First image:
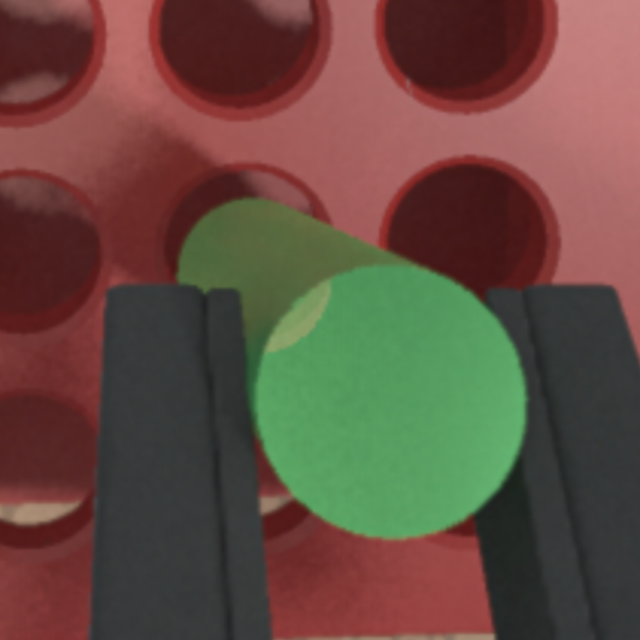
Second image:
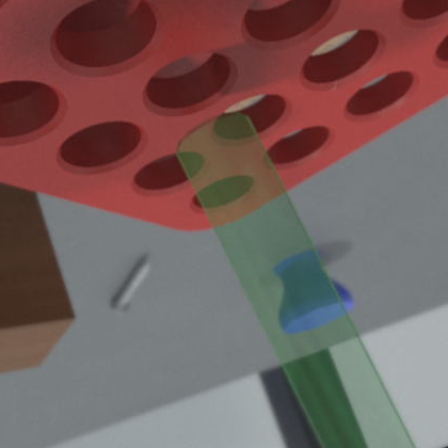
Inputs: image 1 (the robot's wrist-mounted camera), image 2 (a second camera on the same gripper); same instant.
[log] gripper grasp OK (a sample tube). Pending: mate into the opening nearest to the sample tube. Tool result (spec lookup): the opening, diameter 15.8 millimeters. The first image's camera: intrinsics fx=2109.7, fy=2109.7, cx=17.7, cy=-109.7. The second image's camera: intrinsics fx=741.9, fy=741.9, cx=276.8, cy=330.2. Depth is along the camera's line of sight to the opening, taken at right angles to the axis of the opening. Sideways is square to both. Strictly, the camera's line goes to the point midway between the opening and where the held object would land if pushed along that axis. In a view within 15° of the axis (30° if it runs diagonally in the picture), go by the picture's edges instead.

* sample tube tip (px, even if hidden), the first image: (253, 275)
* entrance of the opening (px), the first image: (245, 252)
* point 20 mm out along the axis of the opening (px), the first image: (269, 309)
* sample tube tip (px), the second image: (210, 132)
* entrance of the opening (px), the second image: (190, 86)
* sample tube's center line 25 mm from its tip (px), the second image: (274, 258)
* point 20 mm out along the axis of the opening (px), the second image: (228, 183)
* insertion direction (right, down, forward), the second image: [-0.35, -0.91, 0.22]
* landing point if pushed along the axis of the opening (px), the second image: (193, 86)
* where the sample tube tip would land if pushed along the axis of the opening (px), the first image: (242, 248)

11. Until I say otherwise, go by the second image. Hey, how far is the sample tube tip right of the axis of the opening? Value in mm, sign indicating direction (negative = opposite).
+0.4

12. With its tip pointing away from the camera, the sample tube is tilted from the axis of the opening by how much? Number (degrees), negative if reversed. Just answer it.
-9.4

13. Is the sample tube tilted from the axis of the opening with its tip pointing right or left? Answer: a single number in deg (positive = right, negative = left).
-5.5
